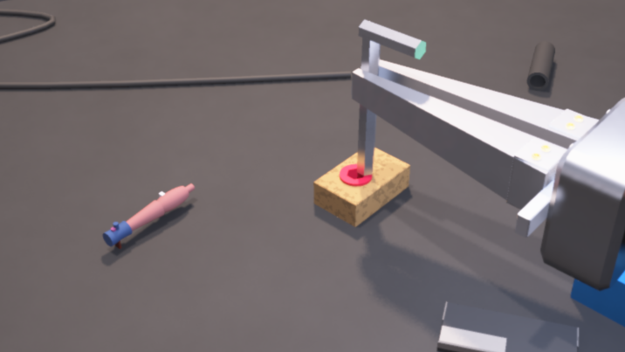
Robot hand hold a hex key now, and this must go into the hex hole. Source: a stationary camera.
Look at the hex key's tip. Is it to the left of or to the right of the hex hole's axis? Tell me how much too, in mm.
5.0 mm right
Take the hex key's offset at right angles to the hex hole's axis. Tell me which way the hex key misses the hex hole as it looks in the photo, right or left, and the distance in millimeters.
Right, 5.0 millimeters
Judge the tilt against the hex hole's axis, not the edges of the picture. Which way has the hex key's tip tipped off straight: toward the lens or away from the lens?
Toward the lens, by 2°.
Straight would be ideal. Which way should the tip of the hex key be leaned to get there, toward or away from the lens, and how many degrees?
Away from the lens, 2°
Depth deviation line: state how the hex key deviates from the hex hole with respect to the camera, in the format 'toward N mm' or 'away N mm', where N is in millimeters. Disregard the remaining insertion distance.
away 1.6 mm
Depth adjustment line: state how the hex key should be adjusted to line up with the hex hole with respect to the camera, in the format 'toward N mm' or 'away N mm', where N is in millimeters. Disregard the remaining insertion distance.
toward 1.6 mm
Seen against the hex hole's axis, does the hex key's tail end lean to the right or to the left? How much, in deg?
0°
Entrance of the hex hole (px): x=355, y=173
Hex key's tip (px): x=365, y=171
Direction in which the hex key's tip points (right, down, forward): [-0.03, 0.84, 0.54]
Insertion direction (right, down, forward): [-0.02, 0.82, 0.57]
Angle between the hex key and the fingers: 91°
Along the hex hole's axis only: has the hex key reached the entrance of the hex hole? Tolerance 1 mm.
Yes
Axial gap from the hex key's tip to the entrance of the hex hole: 0.6 mm
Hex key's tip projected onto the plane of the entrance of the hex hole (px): x=365, y=172
